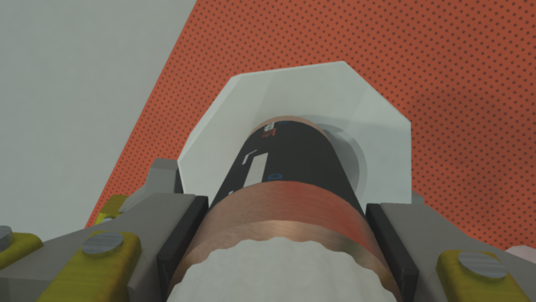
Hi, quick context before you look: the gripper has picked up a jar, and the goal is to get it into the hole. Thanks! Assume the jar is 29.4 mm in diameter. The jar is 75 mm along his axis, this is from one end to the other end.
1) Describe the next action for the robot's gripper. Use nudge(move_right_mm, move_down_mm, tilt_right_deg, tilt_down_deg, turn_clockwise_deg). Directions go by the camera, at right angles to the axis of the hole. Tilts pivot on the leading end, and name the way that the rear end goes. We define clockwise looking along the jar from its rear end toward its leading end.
nudge(10.7, 8.9, 14, -5, 0)
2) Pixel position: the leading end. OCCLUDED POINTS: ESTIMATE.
(287, 159)
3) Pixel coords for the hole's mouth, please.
(314, 180)
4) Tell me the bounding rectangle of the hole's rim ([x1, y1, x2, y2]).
[264, 129, 362, 227]
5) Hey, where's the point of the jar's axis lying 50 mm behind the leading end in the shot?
(283, 264)
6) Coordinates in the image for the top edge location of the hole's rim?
(316, 129)
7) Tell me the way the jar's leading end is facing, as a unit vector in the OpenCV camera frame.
[0.07, -0.31, 0.95]
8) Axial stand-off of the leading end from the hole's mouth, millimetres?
3.9 mm
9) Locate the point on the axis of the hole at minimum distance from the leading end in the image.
(318, 183)
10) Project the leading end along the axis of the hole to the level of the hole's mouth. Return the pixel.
(284, 156)
